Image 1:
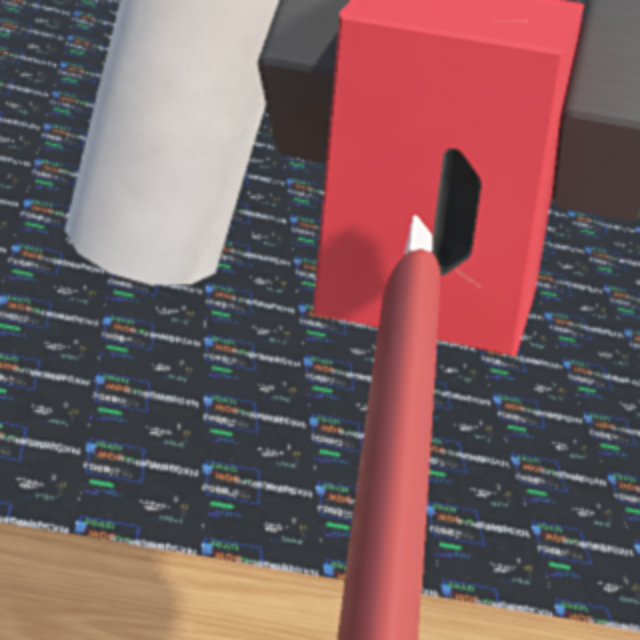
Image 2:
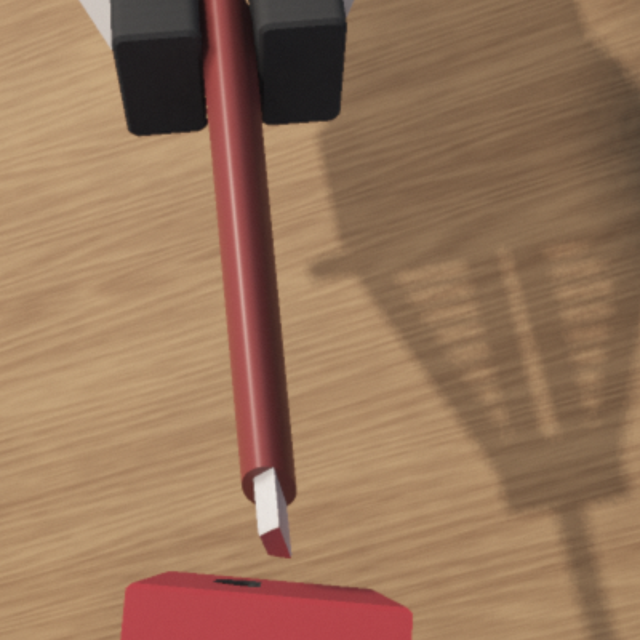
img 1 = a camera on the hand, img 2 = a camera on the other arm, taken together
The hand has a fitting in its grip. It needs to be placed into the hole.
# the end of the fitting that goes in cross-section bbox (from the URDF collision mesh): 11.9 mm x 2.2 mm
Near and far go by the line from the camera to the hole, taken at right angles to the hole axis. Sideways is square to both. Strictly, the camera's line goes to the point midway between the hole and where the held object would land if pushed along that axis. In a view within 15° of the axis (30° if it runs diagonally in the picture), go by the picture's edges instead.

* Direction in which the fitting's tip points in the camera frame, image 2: [0.07, 0.88, -0.47]
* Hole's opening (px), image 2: (237, 582)
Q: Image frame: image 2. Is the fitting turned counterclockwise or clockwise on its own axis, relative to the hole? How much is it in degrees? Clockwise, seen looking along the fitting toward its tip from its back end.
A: Clockwise, 6 degrees
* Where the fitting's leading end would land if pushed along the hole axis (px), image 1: (421, 244)
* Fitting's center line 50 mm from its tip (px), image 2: (234, 115)
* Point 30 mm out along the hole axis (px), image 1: (388, 367)
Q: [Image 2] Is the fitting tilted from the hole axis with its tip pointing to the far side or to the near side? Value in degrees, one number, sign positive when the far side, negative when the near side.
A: -16
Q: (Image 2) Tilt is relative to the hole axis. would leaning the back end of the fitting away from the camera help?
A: no
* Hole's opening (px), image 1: (456, 215)
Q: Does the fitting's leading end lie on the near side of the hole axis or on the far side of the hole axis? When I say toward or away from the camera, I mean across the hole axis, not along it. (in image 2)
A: Far side
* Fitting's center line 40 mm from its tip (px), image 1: (378, 617)
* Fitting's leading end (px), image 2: (274, 544)
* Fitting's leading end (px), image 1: (413, 260)
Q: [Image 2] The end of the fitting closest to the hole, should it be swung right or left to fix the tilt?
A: It should be swung left.
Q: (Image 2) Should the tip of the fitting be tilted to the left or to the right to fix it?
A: The tip should be tilted to the left.
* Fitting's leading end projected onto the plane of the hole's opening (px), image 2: (271, 583)
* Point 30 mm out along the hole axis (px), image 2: (263, 259)
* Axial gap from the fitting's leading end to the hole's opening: 3.6 mm
